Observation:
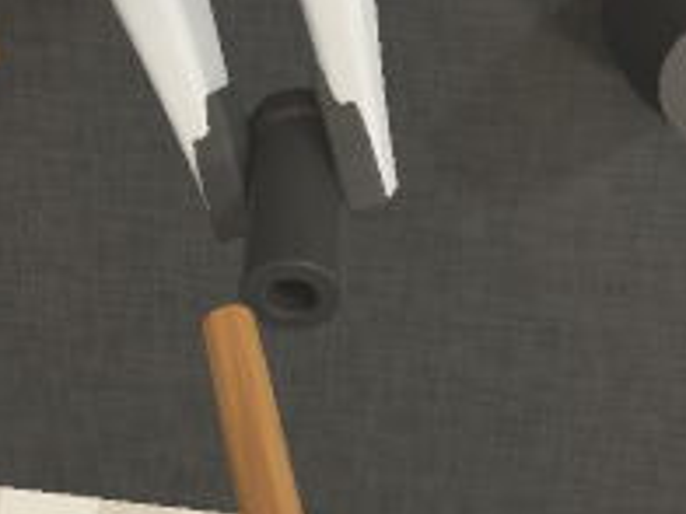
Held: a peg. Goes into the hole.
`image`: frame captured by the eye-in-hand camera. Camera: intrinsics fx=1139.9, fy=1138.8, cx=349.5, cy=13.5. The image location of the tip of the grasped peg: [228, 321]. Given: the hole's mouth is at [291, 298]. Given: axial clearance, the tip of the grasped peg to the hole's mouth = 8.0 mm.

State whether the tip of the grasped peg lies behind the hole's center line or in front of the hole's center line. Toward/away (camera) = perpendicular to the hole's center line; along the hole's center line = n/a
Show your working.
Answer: Tip at [228, 321], hole at [291, 298]
Gap along the axis ≈ 8.0 mm
Pushed straight in, it lands at [233, 275]
Its miss has a component of 18.7 px toward the viewer
Scale that way ≈ 4.74 px/mm
Offset = 18.7 / 4.74 = 3.9 mm
So: in front
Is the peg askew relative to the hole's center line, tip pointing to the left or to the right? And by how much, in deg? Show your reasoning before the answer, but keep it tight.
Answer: Tip at [228, 321]
20 mm back along its center line: [256, 451]
If it were straight, that would be at [212, 456]
The difference has a component of 44.0 px to the right
At about 8.38 px/mm, that's 44.0 / 8.38 = 5.3 mm
Its tail end leans asin(5.3 / 20) = 15° that way, so its tip points to the left
So: left, 15°
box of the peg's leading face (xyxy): [202, 303, 253, 338]
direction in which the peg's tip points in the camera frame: [-0.26, -0.57, 0.78]
